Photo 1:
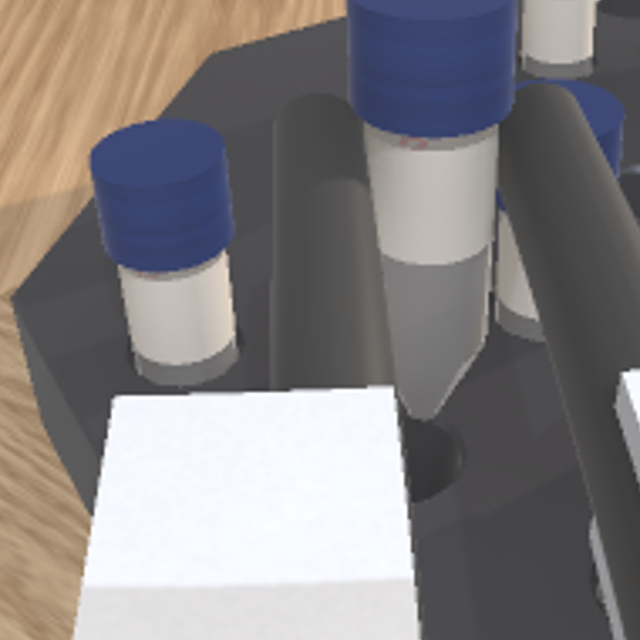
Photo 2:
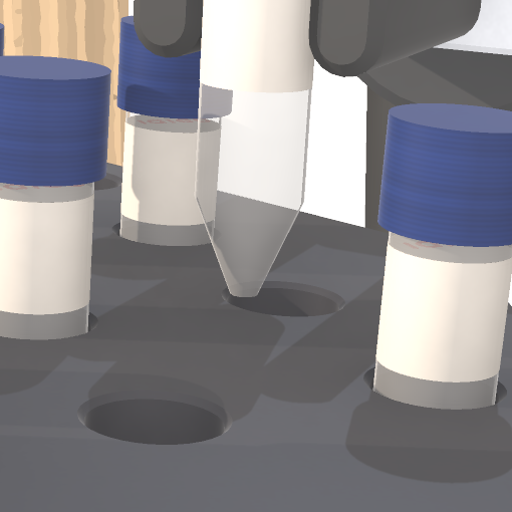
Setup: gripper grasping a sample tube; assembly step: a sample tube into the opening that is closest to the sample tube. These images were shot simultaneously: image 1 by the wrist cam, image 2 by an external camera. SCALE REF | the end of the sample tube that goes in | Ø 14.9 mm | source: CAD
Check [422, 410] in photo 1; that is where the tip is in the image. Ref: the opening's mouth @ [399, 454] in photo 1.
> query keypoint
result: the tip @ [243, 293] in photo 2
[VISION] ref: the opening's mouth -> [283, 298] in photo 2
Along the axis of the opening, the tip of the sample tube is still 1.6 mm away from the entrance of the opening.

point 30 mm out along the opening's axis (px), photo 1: [398, 264]
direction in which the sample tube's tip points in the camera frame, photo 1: [0.10, 0.86, 0.50]
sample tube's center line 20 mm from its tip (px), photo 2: [252, 150]
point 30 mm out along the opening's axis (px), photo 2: [301, 84]
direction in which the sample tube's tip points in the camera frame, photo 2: [-0.05, 0.95, 0.32]
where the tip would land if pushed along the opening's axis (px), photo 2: [242, 304]
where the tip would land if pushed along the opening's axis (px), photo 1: [422, 419]
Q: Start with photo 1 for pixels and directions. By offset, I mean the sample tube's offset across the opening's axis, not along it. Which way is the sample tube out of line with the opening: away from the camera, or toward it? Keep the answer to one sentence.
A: It is out of line away from the camera.
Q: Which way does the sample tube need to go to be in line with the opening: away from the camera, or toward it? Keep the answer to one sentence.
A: It needs to go toward the camera.
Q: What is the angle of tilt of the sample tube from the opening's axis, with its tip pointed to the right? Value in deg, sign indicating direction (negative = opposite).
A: -1
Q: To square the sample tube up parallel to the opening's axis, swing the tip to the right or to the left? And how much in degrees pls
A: 1° right
